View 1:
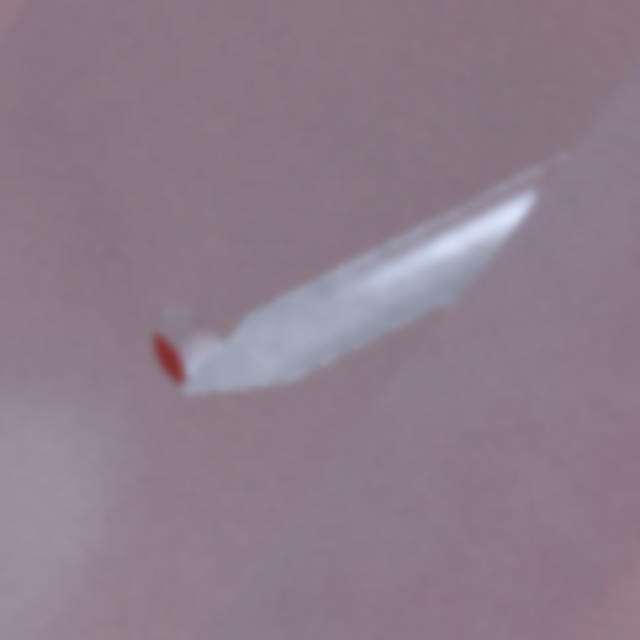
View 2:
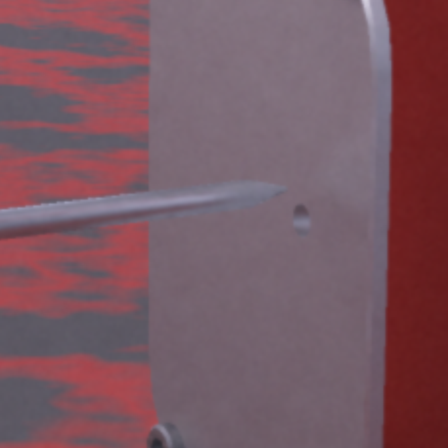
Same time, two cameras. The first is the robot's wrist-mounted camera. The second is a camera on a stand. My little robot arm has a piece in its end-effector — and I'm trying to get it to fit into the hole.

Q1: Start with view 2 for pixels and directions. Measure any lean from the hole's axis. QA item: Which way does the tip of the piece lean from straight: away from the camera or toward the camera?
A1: The tip leans 4° toward the camera.
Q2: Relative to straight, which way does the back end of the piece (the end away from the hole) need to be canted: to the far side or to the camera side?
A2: Camera side
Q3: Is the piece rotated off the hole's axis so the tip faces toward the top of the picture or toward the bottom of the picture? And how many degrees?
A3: 2 deg up
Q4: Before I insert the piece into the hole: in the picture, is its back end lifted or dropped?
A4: Dropped
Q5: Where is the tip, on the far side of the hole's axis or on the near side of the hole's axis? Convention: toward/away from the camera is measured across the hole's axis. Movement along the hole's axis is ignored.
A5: near side
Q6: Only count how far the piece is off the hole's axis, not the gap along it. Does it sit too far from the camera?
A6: No.
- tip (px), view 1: (186, 389)
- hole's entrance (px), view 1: (188, 350)
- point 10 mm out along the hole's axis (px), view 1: (385, 241)
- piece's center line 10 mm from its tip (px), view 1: (402, 280)
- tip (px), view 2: (286, 188)
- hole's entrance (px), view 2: (301, 220)
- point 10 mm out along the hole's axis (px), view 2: (210, 229)
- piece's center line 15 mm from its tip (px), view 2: (143, 206)
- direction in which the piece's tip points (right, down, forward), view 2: [0.83, -0.18, 0.53]
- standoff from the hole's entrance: 2 mm
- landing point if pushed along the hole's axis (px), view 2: (303, 187)
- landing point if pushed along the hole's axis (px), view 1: (150, 409)
